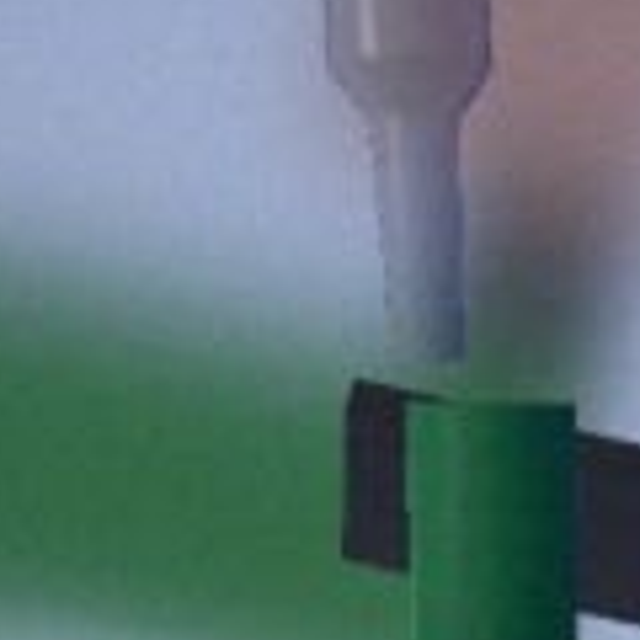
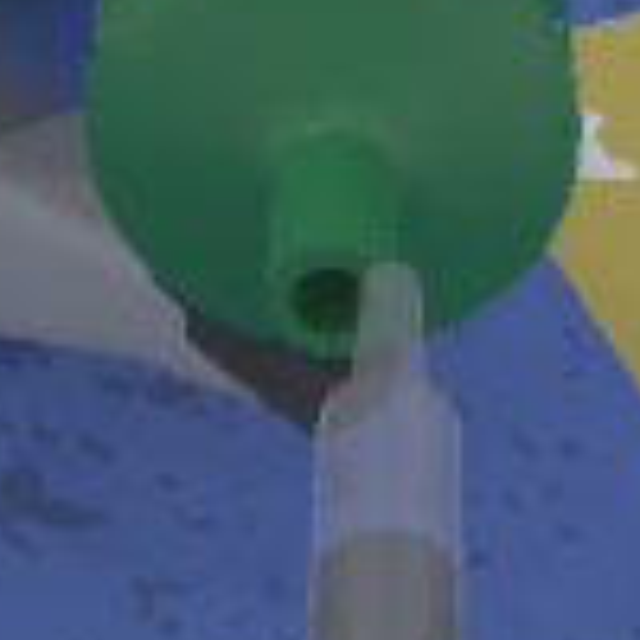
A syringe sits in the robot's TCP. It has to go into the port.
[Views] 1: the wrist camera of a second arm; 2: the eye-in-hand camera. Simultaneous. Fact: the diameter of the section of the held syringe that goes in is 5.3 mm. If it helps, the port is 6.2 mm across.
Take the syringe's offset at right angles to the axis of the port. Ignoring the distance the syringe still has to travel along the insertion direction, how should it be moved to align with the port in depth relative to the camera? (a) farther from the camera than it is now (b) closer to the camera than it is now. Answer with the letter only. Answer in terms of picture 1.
b
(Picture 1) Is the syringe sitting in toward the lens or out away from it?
out
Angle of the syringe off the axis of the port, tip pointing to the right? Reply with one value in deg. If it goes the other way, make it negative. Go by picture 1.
2
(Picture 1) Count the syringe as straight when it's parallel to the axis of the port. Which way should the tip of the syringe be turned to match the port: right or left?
Left
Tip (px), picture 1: (428, 365)
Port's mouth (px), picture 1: (492, 403)
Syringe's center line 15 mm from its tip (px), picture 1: (413, 110)
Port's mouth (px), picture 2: (331, 301)
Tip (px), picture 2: (391, 287)
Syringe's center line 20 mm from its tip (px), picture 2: (388, 453)
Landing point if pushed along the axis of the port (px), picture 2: (391, 267)
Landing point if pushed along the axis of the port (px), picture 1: (429, 405)
